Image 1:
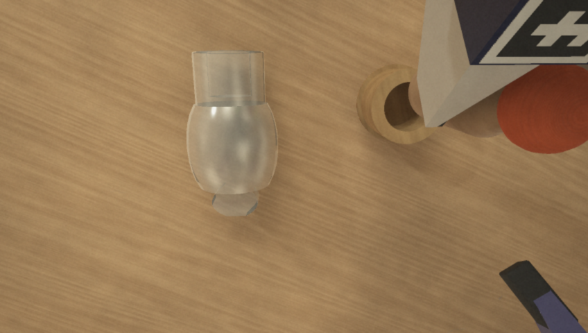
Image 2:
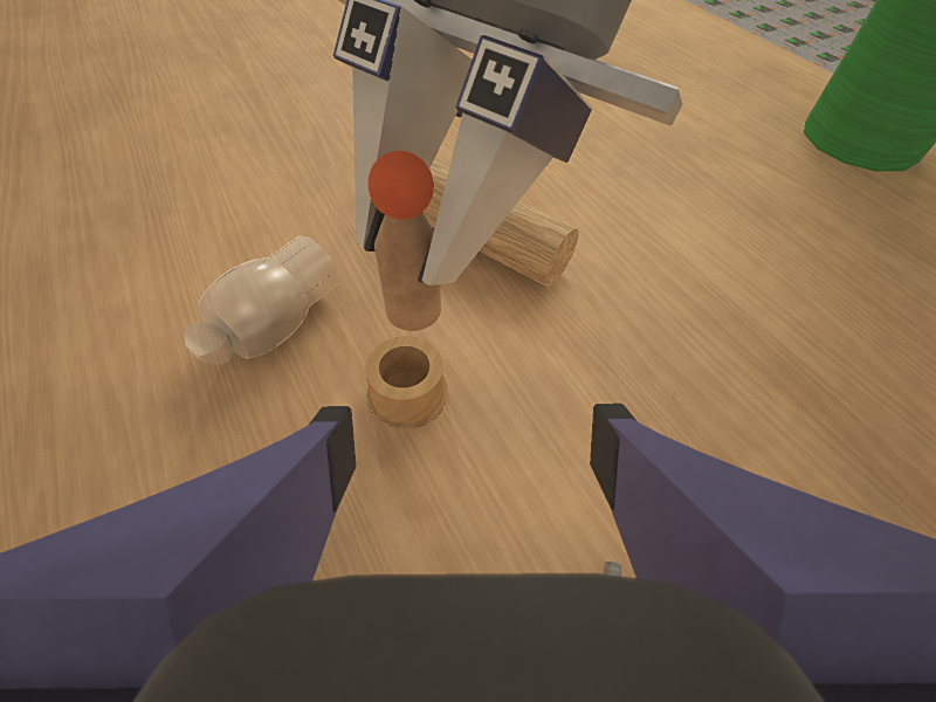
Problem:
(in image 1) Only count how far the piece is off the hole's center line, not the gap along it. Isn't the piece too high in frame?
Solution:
Yes
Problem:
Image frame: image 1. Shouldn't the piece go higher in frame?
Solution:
No
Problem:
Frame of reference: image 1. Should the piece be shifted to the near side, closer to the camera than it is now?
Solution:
No
